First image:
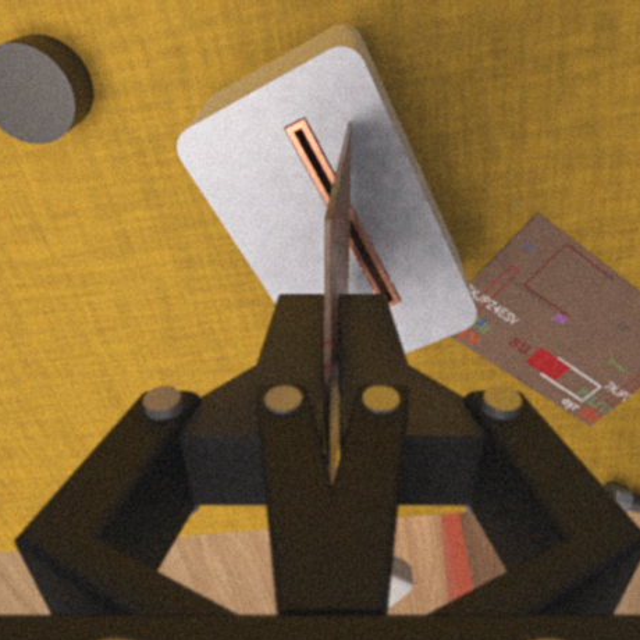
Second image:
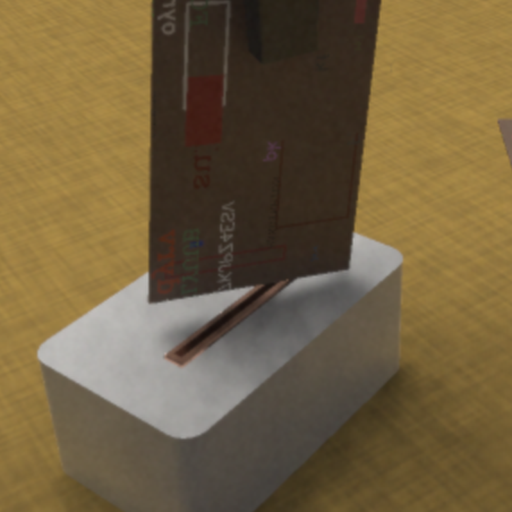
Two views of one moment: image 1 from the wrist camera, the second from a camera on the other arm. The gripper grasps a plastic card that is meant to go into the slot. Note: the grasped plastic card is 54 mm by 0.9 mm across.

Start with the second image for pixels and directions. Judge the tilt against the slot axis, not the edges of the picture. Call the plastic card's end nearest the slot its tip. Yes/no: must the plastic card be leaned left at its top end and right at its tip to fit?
yes

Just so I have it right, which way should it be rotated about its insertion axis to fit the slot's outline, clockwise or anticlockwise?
Anticlockwise

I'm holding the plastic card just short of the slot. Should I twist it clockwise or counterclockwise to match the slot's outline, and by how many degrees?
Counterclockwise, 27 degrees.

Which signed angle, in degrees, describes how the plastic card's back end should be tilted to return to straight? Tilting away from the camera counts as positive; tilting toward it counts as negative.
-4°

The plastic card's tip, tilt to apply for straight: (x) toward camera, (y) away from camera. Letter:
y

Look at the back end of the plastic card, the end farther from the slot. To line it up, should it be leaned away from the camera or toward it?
Toward it
